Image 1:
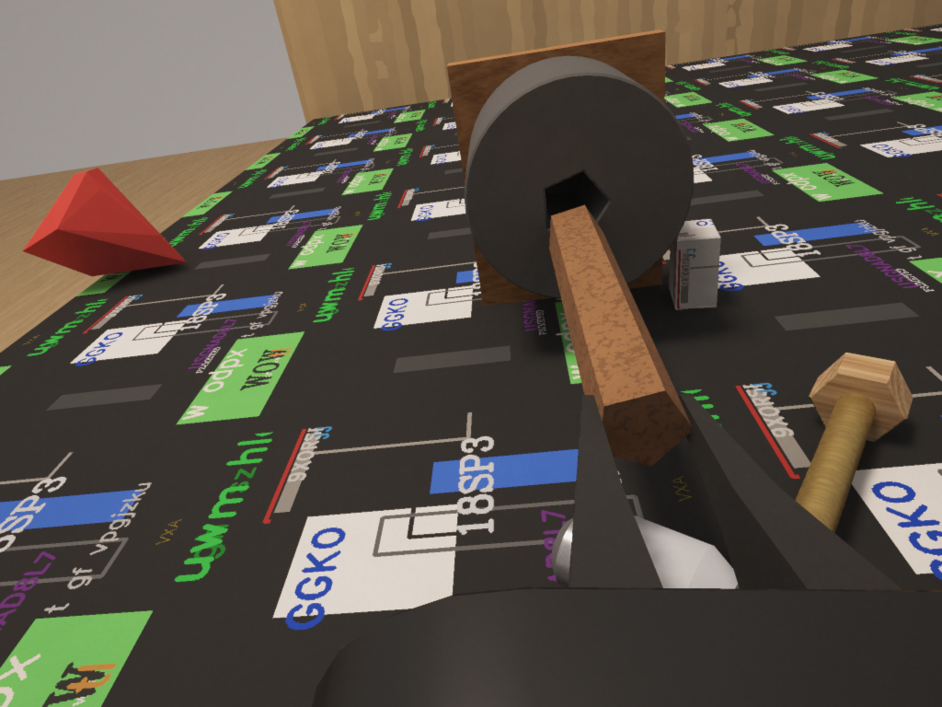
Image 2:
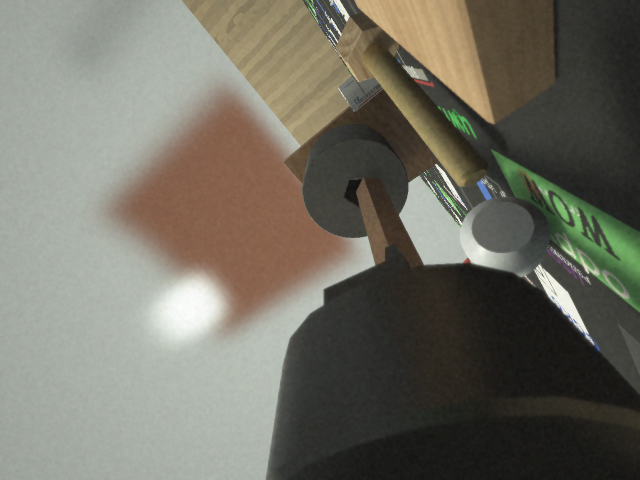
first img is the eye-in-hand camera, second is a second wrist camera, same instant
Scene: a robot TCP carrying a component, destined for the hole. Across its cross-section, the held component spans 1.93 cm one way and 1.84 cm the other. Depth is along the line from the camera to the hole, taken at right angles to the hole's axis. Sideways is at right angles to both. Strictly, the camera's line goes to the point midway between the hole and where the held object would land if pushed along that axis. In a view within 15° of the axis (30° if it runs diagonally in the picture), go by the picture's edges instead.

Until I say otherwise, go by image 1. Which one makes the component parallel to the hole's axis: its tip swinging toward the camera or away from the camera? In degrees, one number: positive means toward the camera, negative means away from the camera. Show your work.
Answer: If it were straight, the component would be seen about 21° from end-on
It's seen about 23° from end-on
Its tail end leans 23 - 21 = 2° away from the camera, so its tip points toward the camera
Answer: -2
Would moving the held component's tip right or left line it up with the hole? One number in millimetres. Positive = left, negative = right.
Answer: -3.3
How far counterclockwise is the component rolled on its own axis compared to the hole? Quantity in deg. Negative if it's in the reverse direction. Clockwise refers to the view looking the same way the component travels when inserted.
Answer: -7
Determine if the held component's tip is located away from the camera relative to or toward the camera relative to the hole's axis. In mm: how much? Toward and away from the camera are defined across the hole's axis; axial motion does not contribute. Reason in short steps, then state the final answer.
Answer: Image 1: tip at (573, 232), hole at (574, 206)
Image 2: tip at (369, 188), hole at (359, 192)
Let g be the gap along the axis, d the offset away from image 1's camera, and s the offset to the right in image 1
s ≈ -3.3 mm
In image 1 it looks 8.2 mm out along the axis: 0.33 g + 0.95 d + 0.02 s = 8.2
In image 2 it looks -0.4 mm out along the axis: 0.38 g - 0.57 d - 0.72 s = -0.4
Solving: g = 3.8 mm, d = 7.4 mm
Answer: Away, 7.4 mm
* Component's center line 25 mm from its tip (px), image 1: (583, 261)
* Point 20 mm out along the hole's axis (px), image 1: (582, 225)
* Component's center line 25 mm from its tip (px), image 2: (374, 202)
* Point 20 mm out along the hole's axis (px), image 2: (361, 203)
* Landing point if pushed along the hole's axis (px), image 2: (369, 186)
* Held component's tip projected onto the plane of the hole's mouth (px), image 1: (572, 228)
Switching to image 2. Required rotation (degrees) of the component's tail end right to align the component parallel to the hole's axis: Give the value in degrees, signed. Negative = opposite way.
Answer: -1
